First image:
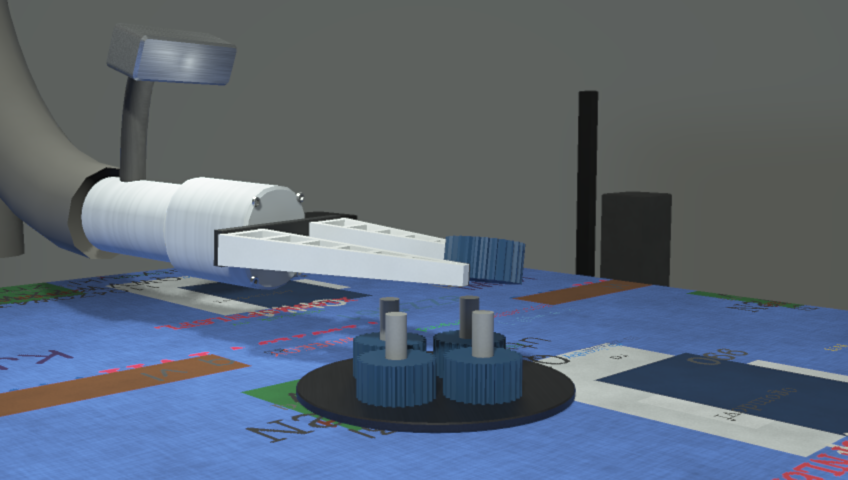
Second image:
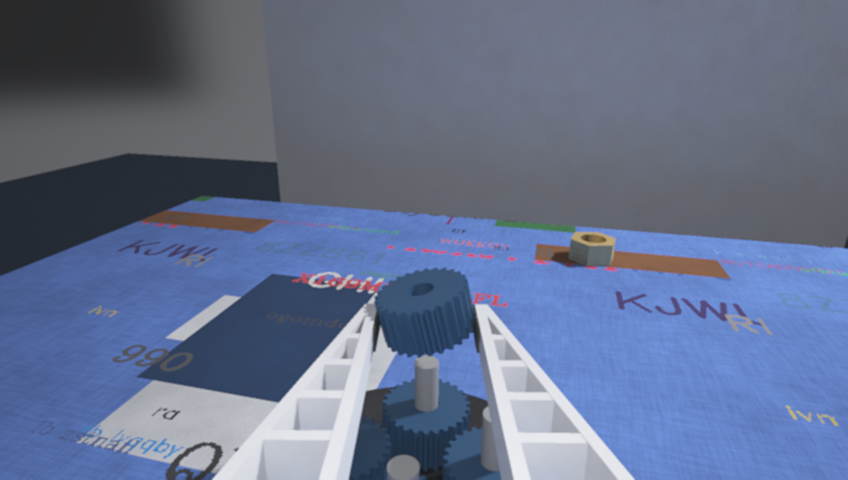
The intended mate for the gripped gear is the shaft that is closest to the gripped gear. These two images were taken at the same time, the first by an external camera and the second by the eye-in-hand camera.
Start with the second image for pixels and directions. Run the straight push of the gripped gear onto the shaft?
Not yet. Tilt the gripped gear's tail end 13° right, pivoting on its bottom. Move the gripped gear 1.4 mm left. Then guide it straight on.
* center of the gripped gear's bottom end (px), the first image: (481, 280)
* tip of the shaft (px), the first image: (483, 312)
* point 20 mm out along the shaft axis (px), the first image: (483, 267)
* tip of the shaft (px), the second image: (426, 362)
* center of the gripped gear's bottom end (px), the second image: (430, 329)
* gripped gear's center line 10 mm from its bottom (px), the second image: (424, 307)
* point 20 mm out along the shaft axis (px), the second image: (427, 316)
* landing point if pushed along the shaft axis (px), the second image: (430, 362)
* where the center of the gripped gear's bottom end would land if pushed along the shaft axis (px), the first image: (481, 312)
